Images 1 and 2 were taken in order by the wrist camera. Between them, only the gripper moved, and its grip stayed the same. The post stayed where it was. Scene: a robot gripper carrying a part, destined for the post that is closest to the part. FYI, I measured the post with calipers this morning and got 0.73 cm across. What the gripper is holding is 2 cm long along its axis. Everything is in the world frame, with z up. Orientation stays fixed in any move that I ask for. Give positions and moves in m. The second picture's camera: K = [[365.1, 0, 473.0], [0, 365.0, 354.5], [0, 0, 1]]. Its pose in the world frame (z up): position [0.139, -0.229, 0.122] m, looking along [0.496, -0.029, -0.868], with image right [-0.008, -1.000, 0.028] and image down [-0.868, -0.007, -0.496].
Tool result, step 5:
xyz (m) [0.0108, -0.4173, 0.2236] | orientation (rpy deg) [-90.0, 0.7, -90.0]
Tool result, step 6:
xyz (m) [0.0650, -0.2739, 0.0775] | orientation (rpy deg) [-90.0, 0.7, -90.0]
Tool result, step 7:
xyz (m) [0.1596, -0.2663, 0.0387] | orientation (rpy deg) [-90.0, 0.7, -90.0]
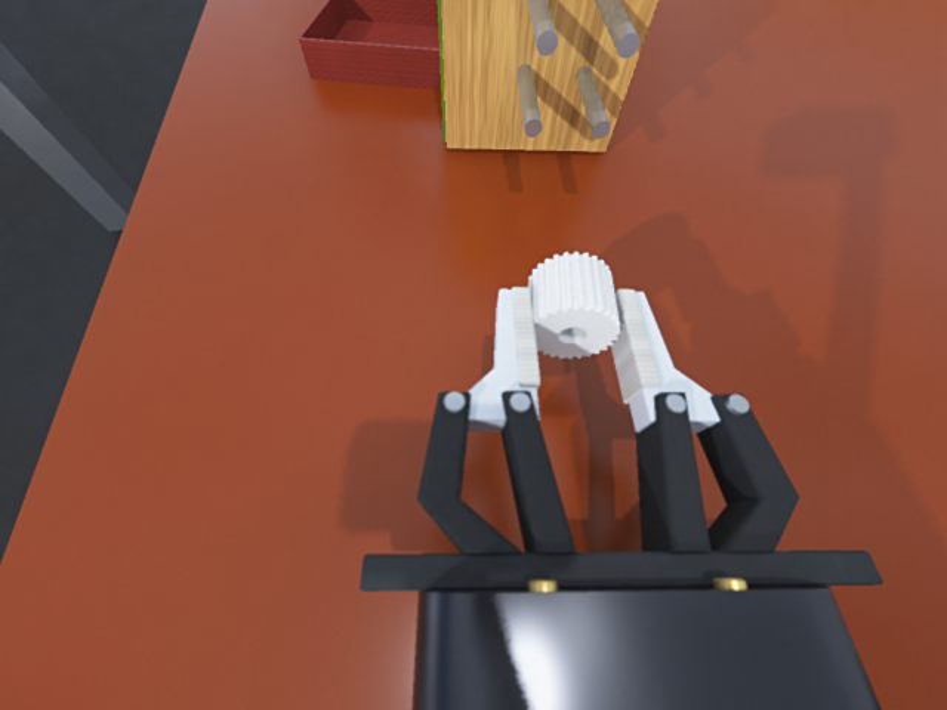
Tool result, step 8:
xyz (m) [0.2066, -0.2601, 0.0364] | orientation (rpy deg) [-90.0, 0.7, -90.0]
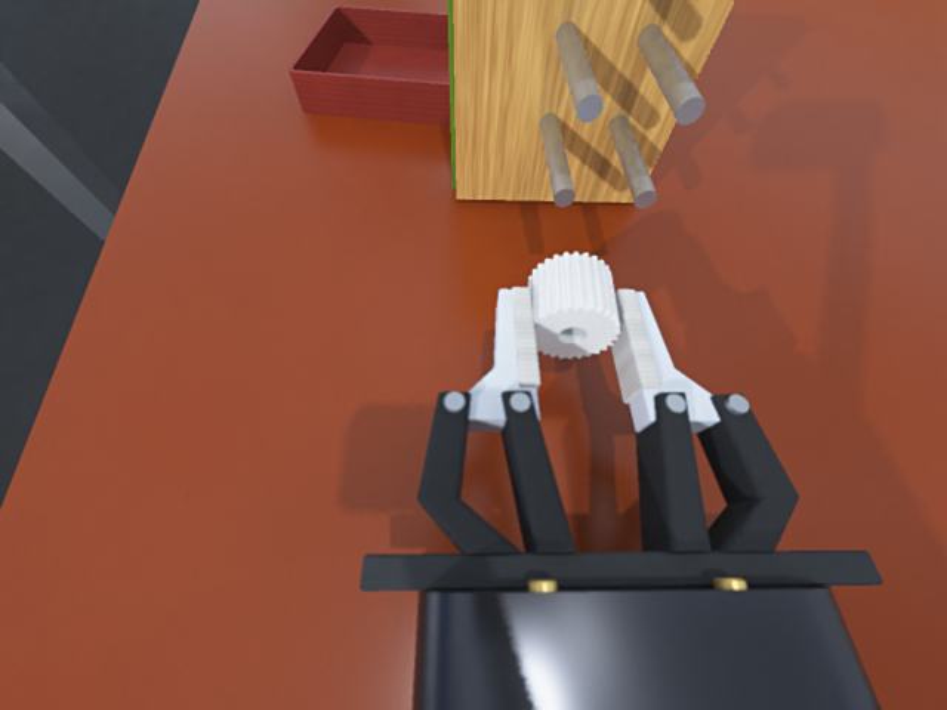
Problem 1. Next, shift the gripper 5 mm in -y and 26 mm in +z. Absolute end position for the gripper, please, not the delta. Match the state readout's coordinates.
[0.2066, -0.2651, 0.0624]
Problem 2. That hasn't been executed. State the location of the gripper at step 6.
[0.0650, -0.2739, 0.0775]
